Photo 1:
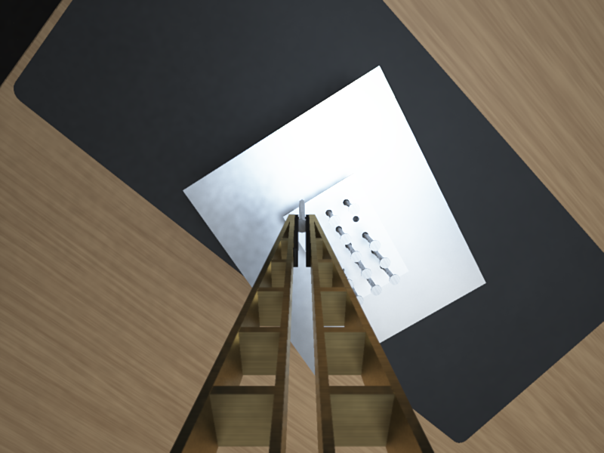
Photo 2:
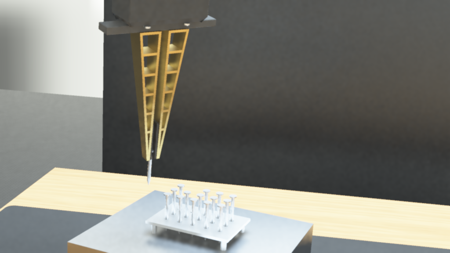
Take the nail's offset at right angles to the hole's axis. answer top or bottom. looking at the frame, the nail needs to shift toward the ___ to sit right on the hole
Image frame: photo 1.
bottom
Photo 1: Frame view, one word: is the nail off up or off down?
up
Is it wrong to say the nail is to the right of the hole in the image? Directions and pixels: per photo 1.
Yes
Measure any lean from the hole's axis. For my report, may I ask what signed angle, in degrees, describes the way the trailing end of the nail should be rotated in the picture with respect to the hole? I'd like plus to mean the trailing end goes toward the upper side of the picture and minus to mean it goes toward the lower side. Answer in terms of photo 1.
+11°
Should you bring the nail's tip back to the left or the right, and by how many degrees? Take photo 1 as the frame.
The left, 4°
